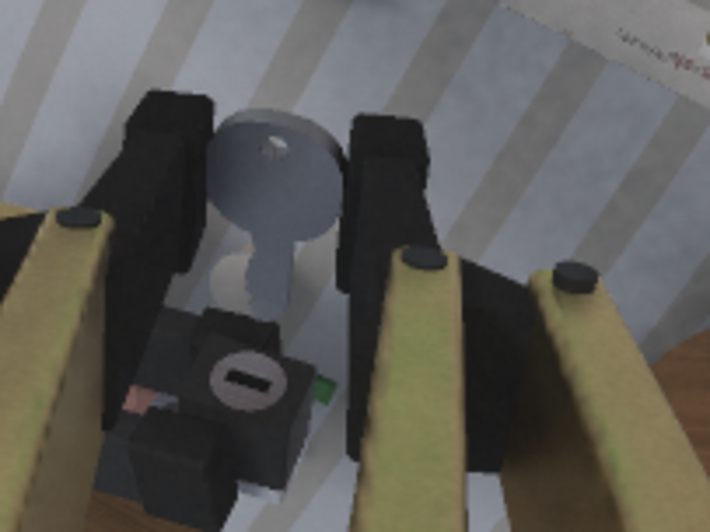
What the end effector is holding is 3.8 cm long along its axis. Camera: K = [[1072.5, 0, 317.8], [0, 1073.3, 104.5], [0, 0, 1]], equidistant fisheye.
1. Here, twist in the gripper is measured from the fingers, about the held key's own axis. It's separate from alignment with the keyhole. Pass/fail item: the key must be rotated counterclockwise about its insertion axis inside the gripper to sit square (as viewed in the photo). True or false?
True

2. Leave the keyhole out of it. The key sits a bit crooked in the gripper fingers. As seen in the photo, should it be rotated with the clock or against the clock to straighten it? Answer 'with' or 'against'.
against

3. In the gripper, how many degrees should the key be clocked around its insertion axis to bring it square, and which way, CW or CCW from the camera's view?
11° CCW

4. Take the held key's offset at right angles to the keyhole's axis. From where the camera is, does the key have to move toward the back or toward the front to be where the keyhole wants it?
back

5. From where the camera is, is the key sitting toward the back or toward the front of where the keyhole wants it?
front

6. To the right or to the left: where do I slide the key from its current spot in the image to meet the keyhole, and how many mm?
To the left, 1.9 mm
